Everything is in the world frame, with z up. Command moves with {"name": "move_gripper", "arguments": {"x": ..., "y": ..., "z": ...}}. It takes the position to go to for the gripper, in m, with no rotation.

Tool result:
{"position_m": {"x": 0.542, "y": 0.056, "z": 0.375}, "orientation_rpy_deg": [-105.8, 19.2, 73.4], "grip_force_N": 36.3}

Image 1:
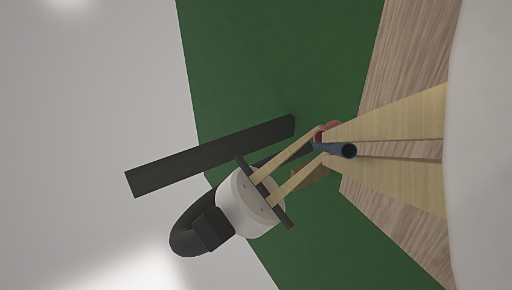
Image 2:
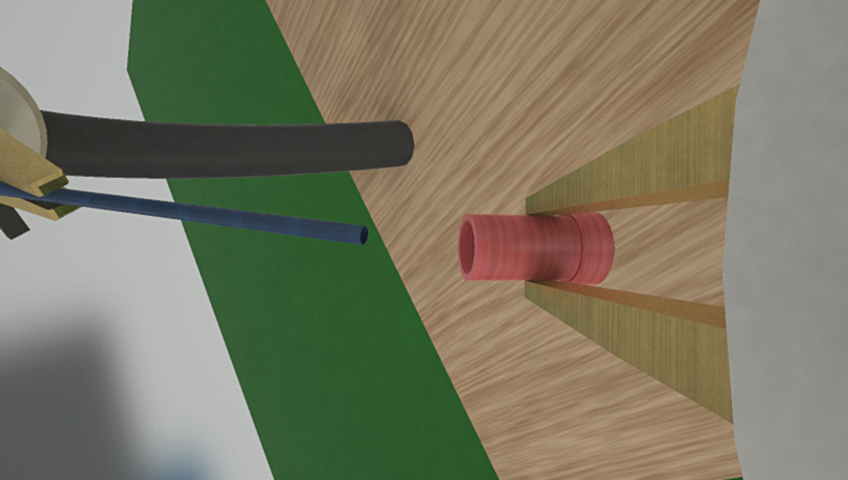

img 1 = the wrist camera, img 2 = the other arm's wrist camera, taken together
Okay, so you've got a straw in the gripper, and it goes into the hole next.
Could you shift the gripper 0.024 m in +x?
{"name": "move_gripper", "arguments": {"x": 0.566, "y": 0.056, "z": 0.375}}
